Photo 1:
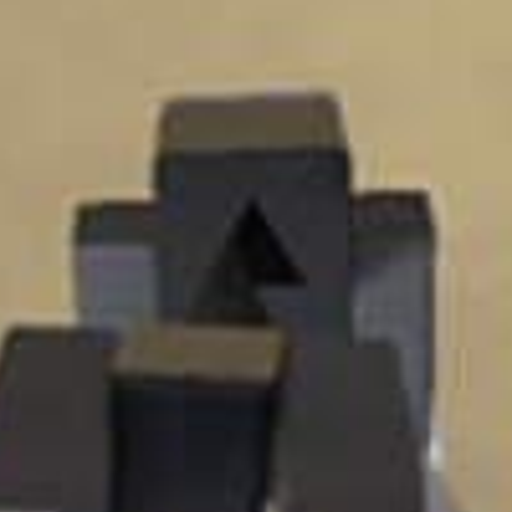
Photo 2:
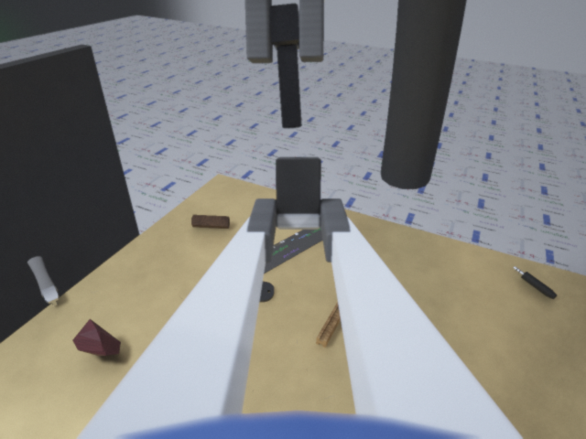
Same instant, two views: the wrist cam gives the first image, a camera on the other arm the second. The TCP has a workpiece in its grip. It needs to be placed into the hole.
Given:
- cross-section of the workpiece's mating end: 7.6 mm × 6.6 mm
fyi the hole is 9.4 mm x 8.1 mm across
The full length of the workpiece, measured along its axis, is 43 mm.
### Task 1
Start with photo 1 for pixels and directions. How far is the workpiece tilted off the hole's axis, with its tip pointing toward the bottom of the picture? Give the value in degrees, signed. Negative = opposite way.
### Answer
2
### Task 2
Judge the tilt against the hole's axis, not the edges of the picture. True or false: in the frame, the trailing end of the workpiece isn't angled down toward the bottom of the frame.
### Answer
True
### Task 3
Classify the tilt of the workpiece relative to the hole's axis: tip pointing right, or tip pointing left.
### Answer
right
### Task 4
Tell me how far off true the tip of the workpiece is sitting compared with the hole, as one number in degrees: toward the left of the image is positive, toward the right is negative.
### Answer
-4°
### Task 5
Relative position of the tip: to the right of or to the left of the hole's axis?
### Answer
left
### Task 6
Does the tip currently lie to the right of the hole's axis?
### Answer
no
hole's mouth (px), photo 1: (254, 257)
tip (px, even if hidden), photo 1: (229, 293)
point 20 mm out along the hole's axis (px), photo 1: (257, 323)
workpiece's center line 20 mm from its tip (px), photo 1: (212, 359)
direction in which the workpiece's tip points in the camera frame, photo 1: [0.11, -0.33, 0.94]
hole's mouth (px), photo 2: (298, 157)
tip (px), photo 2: (292, 128)
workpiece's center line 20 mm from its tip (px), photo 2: (289, 73)
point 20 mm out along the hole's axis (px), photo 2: (298, 104)
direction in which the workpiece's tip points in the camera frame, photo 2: [0.07, 0.99, 0.16]
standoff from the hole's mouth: 11 mm
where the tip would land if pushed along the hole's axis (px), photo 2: (292, 157)
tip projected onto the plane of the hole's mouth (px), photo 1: (228, 258)
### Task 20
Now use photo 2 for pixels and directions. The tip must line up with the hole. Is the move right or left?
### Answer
right
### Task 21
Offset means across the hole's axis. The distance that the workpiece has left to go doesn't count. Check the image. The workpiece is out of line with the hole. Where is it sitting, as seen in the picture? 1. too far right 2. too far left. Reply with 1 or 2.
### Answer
2
